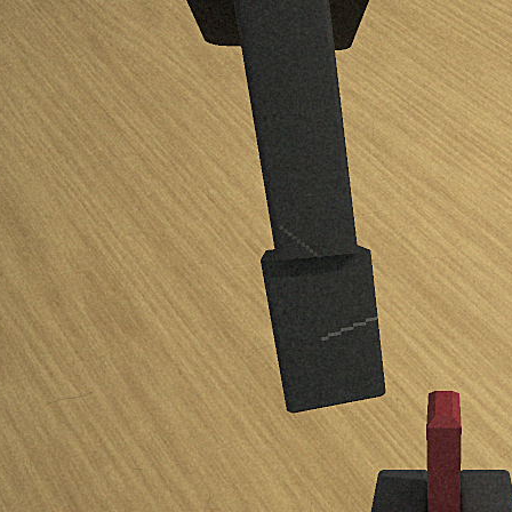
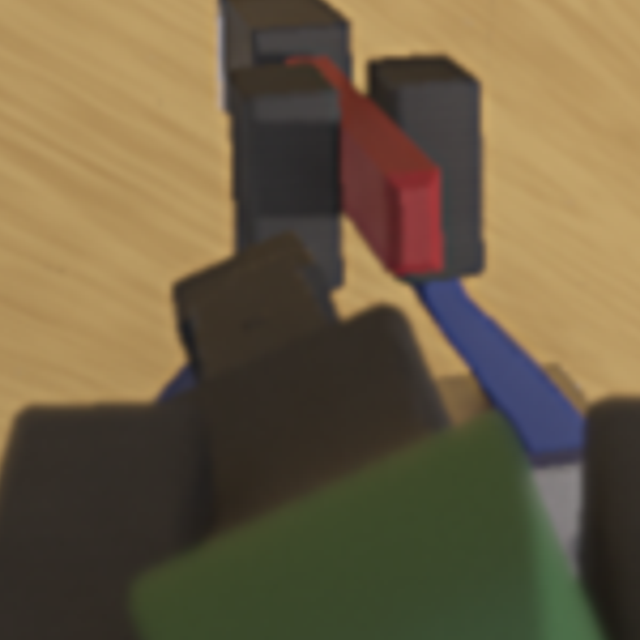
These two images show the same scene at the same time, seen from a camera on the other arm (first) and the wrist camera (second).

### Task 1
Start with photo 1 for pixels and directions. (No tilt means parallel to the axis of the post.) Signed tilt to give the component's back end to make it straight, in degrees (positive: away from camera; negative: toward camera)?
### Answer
-9°
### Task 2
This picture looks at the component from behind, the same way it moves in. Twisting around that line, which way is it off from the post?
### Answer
Counterclockwise.
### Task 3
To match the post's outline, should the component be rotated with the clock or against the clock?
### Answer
with
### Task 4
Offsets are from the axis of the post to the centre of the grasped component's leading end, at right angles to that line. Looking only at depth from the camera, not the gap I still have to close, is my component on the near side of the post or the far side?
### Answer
It's on the near side.
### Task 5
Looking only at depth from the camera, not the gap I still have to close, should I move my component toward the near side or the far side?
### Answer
Toward the far side.
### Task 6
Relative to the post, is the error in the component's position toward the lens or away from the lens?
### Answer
Toward the lens
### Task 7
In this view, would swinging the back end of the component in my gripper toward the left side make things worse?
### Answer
Yes
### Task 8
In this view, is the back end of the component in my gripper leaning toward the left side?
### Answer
Yes
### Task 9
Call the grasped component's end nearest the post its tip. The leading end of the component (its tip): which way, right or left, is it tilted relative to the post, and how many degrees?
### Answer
Right, 2°
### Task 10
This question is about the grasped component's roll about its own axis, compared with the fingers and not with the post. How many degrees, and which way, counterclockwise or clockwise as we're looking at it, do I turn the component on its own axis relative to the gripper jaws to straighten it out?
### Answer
22 degrees clockwise
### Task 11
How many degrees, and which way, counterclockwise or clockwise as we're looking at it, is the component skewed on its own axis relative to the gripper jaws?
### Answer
22 degrees counterclockwise
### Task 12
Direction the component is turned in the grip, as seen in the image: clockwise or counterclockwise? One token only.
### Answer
counterclockwise
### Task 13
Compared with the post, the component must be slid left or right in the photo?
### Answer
Right
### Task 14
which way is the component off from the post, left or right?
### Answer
left
